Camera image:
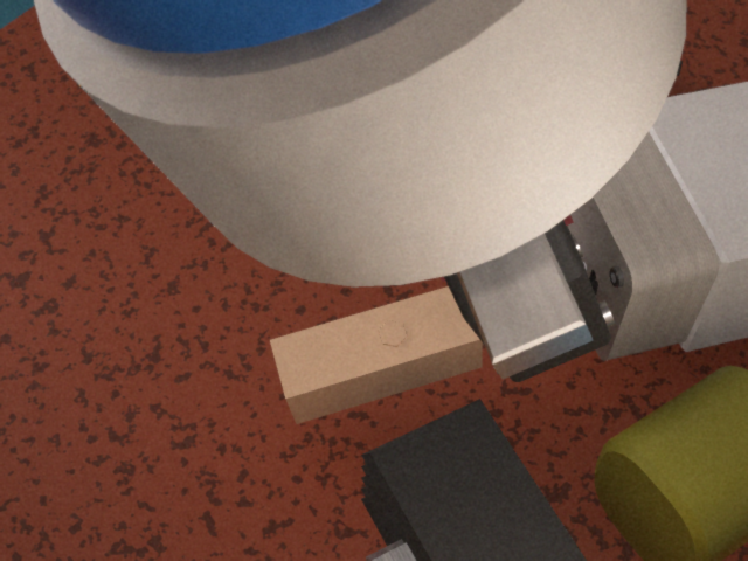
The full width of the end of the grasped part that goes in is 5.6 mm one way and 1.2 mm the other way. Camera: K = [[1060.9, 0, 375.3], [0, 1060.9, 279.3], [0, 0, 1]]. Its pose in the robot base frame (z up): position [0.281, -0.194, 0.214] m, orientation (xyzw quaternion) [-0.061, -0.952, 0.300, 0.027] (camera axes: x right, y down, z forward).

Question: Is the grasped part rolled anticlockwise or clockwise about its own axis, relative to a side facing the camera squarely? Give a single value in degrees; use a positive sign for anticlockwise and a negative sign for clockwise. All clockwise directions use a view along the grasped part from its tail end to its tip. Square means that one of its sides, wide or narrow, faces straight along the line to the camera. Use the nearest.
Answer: 24
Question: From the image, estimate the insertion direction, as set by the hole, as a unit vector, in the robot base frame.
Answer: [-0.99, -0.13, 0.00]
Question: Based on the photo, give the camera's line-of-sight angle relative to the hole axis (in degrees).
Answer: 69
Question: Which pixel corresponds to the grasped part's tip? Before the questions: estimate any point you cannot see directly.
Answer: (596, 287)
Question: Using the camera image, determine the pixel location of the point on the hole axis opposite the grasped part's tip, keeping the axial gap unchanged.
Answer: (588, 281)
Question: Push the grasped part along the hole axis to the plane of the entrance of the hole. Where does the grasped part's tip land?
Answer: (599, 286)
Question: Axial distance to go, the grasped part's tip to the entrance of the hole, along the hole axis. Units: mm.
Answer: 0.6 mm
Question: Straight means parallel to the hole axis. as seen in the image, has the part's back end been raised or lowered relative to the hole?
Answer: it's been lowered.
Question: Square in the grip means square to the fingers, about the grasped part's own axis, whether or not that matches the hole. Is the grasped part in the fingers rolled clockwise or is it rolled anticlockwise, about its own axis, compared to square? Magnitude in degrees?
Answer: 5° clockwise
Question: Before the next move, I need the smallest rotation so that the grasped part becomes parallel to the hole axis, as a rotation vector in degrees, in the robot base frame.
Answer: [1, -7, 0]
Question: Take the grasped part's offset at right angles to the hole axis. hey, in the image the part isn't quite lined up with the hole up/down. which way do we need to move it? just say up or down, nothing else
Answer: up
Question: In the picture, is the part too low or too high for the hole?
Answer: It's too low in the picture.
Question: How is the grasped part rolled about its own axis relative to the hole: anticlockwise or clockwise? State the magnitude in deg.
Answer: 5° clockwise
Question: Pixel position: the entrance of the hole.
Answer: (591, 280)
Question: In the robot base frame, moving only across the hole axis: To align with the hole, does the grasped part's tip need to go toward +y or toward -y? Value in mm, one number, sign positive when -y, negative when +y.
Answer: 3.1
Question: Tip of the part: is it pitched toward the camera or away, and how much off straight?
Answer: Toward, 6°
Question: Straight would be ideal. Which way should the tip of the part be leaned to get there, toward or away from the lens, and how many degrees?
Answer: Away from the lens, 6°
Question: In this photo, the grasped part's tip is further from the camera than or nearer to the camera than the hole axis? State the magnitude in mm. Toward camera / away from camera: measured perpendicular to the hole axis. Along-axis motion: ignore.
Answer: 3.4 mm nearer
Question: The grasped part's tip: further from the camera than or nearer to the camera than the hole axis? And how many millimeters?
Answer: 3.4 mm nearer
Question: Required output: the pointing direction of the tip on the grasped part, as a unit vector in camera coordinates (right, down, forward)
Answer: [0.96, -0.29, 0.06]
